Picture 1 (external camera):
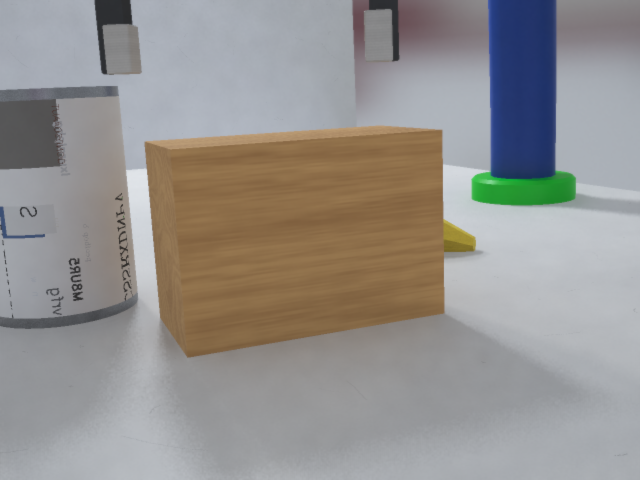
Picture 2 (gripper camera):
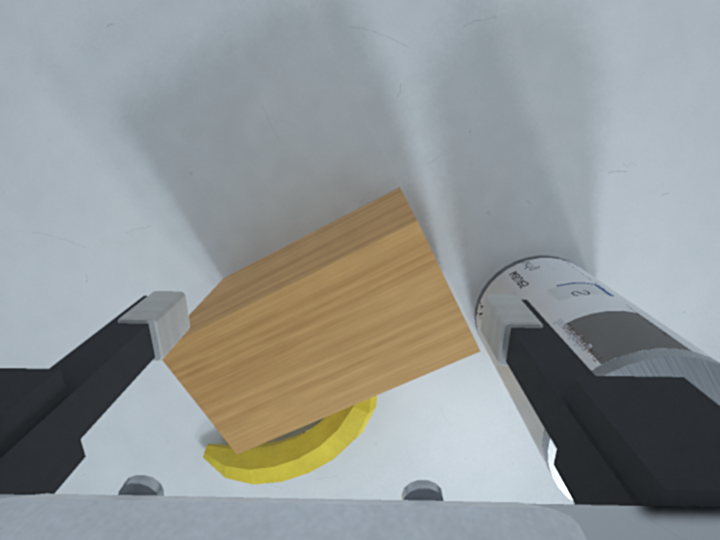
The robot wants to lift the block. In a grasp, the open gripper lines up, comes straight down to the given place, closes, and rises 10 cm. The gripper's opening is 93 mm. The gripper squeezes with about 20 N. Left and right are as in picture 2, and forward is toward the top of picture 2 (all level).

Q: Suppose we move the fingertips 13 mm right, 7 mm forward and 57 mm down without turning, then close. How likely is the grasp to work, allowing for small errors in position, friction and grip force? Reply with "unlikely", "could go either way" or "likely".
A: unlikely

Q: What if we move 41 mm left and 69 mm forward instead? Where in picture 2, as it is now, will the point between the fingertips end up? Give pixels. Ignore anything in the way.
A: (172, 72)

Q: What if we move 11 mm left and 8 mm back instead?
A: (302, 334)

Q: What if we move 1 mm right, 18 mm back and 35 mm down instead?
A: (344, 314)

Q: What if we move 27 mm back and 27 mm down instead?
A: (341, 343)

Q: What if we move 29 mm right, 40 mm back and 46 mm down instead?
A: (407, 347)

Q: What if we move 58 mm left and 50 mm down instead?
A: (210, 260)

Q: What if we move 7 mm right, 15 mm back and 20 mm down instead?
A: (357, 325)

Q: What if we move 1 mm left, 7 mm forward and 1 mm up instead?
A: (329, 291)
